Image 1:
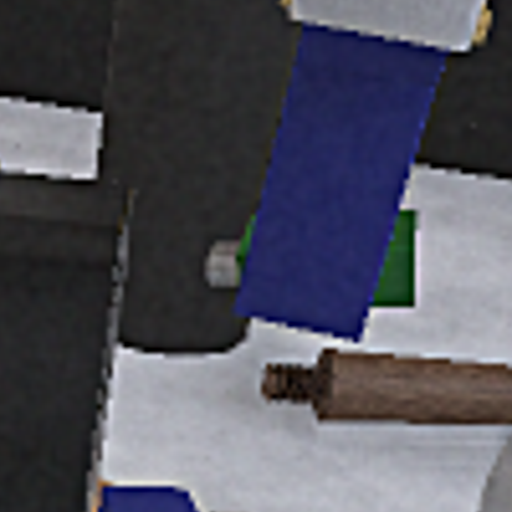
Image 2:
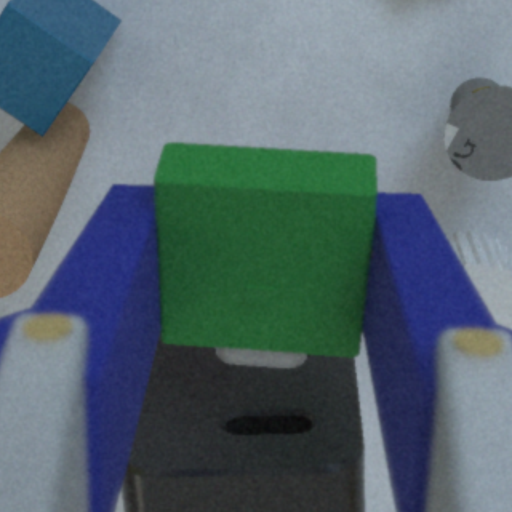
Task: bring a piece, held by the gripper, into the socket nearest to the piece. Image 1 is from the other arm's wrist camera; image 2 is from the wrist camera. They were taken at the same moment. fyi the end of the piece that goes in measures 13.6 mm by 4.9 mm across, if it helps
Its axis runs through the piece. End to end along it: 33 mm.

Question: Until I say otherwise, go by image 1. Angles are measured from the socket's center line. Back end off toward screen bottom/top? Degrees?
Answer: Toward screen top, 9°
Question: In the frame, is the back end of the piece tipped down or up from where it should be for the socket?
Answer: up
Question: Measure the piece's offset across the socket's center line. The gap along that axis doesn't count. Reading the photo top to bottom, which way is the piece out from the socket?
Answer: Toward the top
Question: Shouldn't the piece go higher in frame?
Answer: No
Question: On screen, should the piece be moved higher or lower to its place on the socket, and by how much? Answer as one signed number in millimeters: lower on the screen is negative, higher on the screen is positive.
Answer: -4.7 mm
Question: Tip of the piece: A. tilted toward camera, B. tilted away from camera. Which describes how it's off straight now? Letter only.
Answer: B
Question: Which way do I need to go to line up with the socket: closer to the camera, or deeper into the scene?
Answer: Deeper into the scene.
